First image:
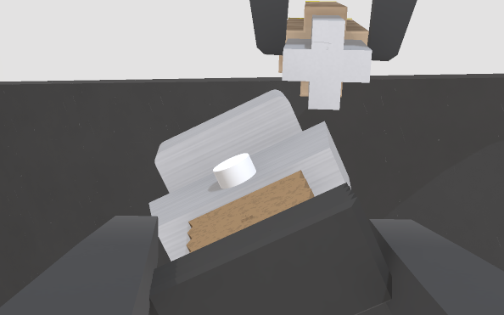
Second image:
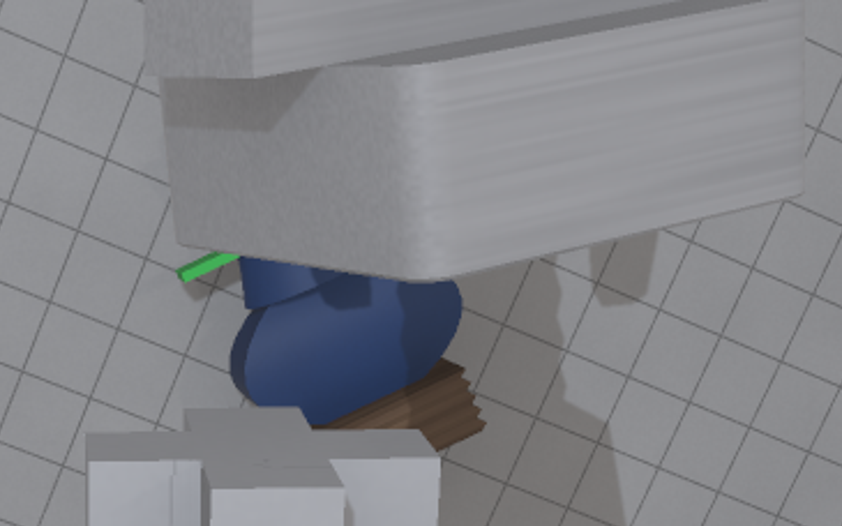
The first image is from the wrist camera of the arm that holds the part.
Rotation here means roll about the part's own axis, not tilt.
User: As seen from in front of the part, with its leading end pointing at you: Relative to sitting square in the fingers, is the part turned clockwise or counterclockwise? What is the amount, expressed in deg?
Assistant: clockwise, 26°
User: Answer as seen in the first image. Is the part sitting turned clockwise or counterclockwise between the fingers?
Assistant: counterclockwise
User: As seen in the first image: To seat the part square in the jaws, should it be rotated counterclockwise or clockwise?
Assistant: clockwise
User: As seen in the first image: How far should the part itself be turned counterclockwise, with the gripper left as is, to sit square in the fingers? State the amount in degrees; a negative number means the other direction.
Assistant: -26
